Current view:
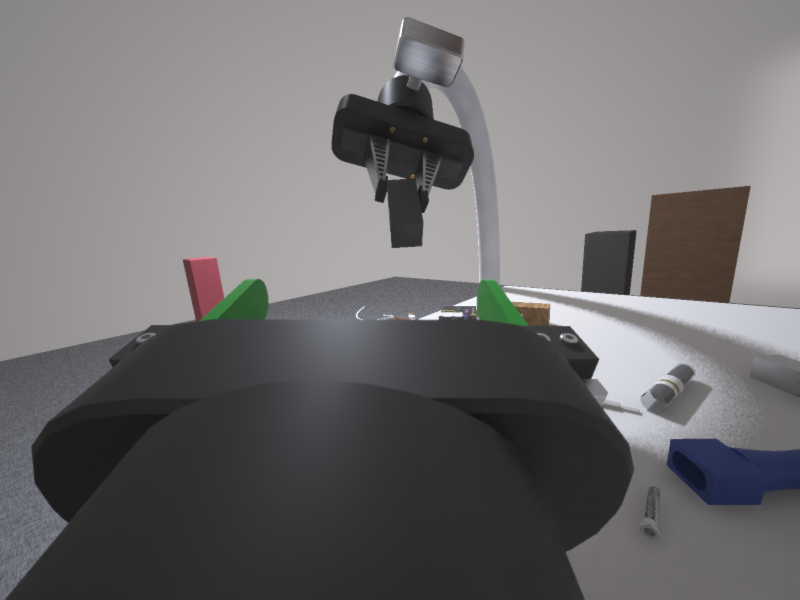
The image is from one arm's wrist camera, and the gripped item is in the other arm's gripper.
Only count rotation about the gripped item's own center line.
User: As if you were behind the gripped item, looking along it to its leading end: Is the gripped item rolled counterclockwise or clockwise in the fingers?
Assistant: clockwise

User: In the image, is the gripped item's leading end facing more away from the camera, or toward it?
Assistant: toward

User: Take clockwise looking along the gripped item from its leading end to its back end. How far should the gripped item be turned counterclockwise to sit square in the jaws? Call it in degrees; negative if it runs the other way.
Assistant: -17

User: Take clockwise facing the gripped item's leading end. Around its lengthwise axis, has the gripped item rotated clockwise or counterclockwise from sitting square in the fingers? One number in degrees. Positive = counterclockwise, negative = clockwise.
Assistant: +17
